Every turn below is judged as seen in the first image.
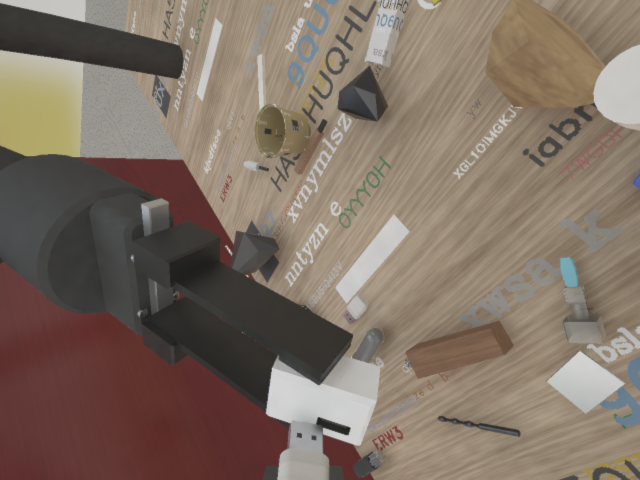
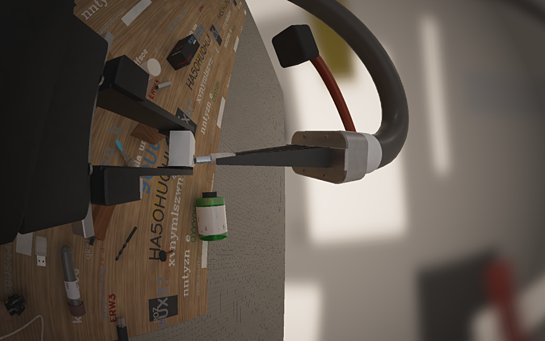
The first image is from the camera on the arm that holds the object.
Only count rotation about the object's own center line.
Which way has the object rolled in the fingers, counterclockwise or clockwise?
clockwise
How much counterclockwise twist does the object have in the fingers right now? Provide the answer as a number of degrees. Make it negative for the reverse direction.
-14
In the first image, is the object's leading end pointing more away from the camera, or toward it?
away
